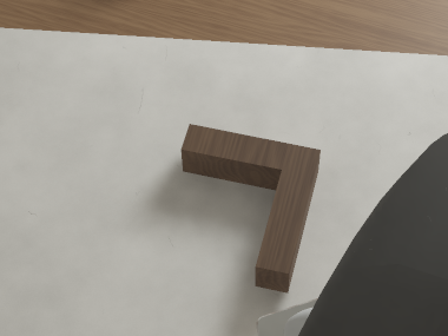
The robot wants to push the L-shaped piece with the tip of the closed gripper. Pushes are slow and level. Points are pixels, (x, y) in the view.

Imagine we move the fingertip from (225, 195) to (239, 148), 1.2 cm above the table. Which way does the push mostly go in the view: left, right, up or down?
up

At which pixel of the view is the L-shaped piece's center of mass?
(265, 191)

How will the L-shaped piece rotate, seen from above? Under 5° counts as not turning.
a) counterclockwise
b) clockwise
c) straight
b
